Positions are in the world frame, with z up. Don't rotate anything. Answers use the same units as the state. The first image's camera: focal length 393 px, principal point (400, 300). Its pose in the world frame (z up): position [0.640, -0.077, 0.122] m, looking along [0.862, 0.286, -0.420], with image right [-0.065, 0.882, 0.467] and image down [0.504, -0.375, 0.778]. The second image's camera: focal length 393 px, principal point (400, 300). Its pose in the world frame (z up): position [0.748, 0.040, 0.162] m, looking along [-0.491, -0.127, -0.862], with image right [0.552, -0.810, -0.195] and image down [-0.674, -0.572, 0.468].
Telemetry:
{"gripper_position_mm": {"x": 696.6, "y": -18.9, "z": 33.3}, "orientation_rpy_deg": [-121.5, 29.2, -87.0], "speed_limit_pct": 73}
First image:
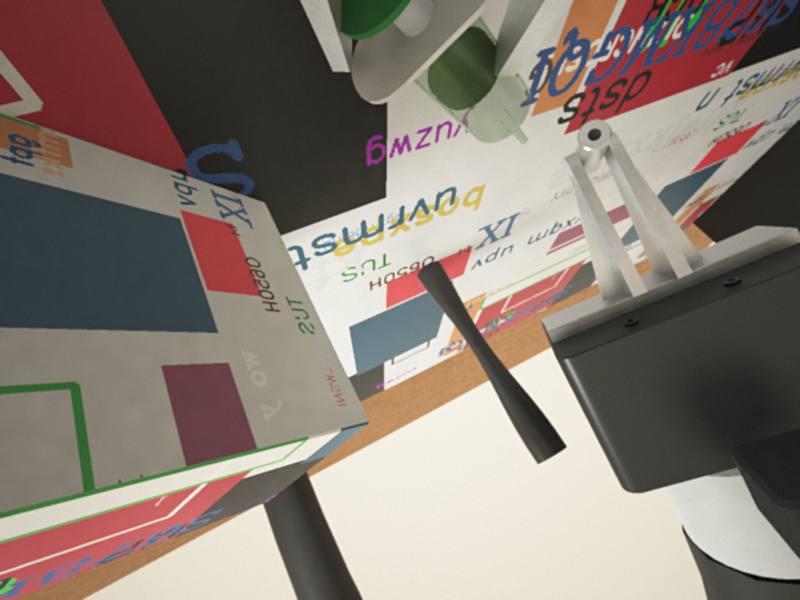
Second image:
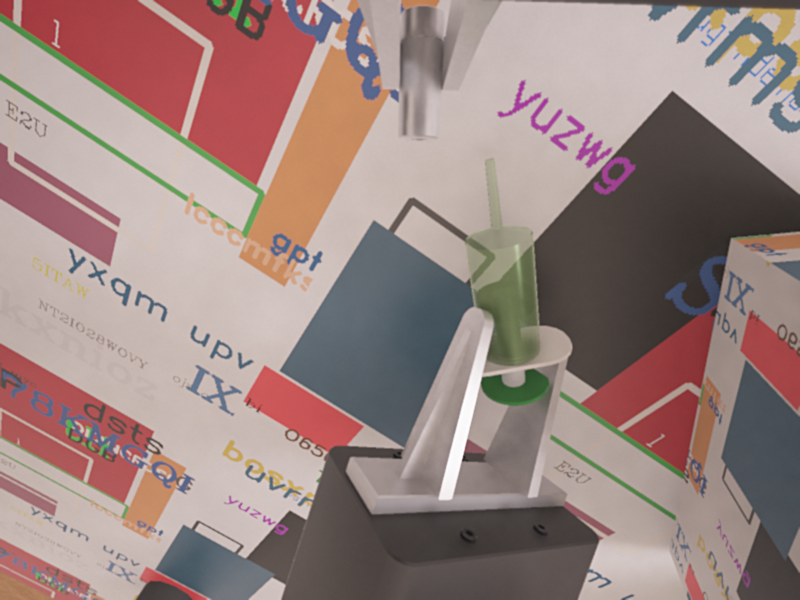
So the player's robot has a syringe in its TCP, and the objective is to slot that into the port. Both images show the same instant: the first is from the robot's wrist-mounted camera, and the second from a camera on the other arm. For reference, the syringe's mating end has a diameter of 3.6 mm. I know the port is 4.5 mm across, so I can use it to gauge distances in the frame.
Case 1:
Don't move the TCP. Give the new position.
{"x": 696.6, "y": -18.9, "z": 33.3}
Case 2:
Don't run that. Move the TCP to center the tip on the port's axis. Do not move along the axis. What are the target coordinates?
{"x": 687.9, "y": -1.3, "z": 47.0}
